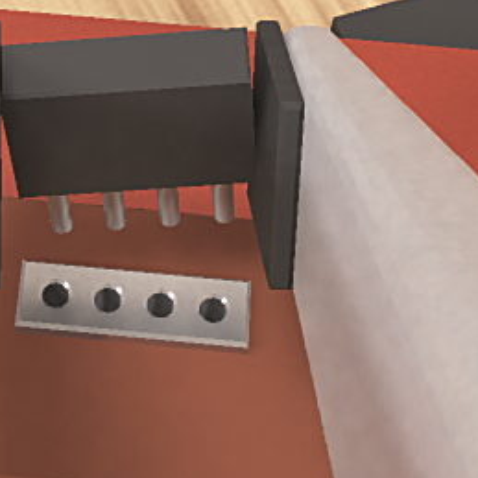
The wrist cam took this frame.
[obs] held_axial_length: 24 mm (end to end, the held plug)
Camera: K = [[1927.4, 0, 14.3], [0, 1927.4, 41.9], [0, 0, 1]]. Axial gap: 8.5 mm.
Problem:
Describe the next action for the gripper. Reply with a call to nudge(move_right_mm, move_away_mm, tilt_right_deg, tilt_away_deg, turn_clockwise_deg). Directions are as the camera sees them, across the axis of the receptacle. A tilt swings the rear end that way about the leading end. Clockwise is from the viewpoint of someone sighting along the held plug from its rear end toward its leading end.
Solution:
nudge(0.0, -4.3, 8, -5, 6)
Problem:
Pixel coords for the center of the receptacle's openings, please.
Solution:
[134, 301]
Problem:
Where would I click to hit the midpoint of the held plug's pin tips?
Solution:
[143, 219]
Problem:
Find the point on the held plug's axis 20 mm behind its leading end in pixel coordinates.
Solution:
[126, 87]
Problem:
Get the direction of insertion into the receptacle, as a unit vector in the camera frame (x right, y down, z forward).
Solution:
[0.00, 0.56, 0.83]
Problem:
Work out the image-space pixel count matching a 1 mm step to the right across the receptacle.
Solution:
10.4
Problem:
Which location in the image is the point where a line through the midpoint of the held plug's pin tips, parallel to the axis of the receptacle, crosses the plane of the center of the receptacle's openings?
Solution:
[138, 261]
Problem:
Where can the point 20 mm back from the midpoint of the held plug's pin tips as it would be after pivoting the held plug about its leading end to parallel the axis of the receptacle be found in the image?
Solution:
[156, 106]
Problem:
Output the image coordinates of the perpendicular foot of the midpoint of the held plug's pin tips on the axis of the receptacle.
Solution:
[138, 260]
